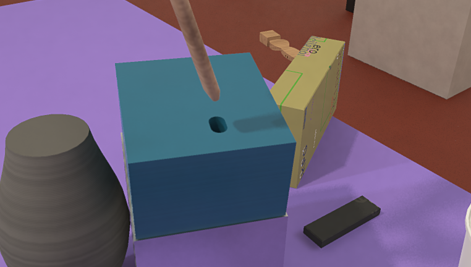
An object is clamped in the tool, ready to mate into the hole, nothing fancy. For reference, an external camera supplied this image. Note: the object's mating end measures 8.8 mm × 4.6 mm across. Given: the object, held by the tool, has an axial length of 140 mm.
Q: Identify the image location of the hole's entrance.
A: (217,124)
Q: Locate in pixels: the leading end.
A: (214,97)
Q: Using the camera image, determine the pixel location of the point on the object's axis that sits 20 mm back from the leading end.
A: (199,55)
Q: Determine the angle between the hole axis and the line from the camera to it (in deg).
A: 52 degrees
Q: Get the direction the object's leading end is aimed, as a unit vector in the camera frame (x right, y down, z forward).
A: [0.22, 0.71, 0.67]
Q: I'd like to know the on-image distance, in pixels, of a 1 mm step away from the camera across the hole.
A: 1.5
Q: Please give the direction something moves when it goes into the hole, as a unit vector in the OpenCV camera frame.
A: [-0.07, 0.79, 0.61]
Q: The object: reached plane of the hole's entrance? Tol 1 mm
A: no
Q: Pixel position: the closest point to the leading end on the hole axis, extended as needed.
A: (219,91)
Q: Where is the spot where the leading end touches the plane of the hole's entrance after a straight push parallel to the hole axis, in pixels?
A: (213,130)
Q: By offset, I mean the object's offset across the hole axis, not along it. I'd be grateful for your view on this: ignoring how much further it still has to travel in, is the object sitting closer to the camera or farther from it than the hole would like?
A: closer
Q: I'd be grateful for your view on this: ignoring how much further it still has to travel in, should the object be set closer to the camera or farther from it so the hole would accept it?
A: farther
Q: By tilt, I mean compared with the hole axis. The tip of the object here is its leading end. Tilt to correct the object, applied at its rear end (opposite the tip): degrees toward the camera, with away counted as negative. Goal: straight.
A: -5°
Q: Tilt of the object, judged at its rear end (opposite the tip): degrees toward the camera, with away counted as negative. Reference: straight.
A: 5°
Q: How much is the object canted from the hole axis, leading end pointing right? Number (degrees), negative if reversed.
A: +17
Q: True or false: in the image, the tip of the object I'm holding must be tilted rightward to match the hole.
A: False
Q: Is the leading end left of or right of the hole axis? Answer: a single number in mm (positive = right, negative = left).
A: -1.7
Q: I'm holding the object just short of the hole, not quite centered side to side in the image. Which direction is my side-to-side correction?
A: Rightward.
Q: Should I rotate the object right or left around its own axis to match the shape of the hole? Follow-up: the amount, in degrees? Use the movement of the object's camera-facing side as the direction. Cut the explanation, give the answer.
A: left, 15 degrees
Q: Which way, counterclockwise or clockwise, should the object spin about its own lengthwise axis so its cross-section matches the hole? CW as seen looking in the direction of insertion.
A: clockwise
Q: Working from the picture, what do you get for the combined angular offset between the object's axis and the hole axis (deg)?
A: 17 degrees
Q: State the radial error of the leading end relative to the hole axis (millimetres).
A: 4.6 mm
